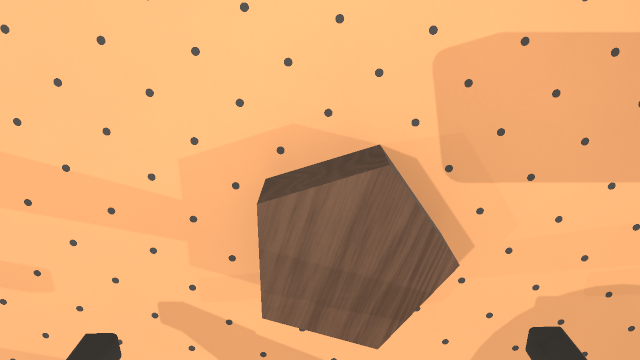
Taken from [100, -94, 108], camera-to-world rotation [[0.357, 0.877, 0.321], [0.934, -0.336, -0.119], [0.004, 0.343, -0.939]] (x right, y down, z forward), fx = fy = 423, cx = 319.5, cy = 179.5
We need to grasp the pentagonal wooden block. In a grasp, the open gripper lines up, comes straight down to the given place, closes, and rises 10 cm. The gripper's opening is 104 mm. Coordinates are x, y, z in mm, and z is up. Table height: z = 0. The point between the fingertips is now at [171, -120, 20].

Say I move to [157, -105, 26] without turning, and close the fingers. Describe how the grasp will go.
The fingers miss it, and close on air.
